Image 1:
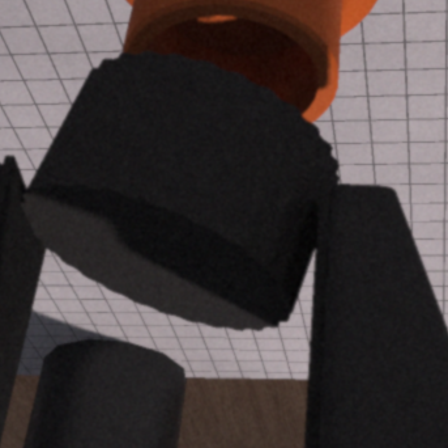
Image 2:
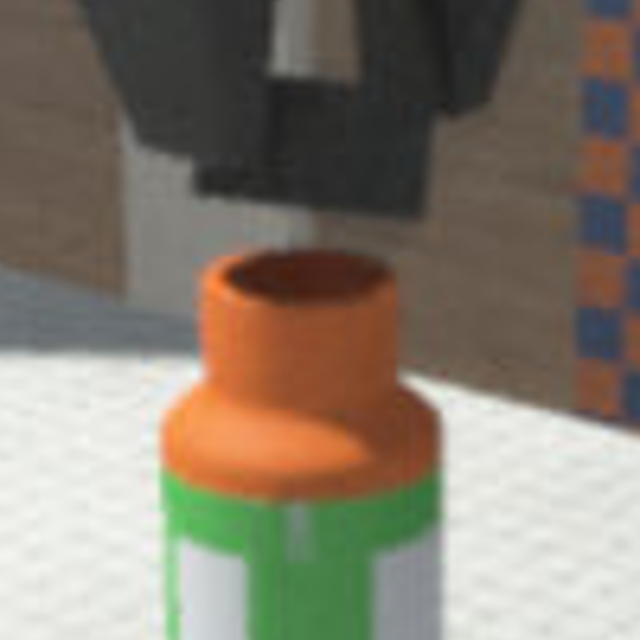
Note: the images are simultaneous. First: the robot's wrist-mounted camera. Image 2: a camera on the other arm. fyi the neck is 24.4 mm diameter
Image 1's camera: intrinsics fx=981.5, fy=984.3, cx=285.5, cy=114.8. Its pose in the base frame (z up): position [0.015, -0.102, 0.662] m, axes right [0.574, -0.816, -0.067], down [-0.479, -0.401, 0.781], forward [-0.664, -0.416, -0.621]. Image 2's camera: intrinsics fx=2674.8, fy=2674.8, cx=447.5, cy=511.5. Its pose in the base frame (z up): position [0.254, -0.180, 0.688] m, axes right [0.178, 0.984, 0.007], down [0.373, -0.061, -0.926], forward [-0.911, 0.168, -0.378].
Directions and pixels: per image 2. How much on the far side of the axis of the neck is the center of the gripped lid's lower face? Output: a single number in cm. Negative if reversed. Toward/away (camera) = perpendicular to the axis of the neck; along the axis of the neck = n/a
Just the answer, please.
0.08
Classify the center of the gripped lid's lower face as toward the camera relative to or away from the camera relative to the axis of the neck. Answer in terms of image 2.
away
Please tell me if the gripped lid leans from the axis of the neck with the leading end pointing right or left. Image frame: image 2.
left
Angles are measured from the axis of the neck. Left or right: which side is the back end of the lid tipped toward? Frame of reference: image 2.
Right
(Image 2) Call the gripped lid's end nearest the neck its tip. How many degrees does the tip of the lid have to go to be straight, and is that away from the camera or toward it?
15°, away from the camera
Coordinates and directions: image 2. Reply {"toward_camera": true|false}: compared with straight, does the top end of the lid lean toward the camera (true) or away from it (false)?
{"toward_camera": false}
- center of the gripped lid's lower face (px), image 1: [210, 137]
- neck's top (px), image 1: [229, 79]
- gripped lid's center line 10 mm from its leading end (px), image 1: [175, 218]
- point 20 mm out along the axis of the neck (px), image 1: [208, 232]
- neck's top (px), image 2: [300, 274]
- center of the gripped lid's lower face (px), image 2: [306, 207]
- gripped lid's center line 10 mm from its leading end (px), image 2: [315, 125]
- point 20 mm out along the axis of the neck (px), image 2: [298, 115]
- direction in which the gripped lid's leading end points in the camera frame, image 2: [-0.11, 0.99, 0.12]
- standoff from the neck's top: 0.83 cm
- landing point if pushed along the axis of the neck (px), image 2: [307, 272]
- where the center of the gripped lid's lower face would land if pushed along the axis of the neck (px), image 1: [219, 78]
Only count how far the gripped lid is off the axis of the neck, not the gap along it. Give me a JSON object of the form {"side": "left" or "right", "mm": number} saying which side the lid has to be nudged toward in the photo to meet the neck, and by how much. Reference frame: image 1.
{"side": "right", "mm": 1.1}
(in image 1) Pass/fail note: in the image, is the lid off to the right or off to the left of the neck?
Off to the left
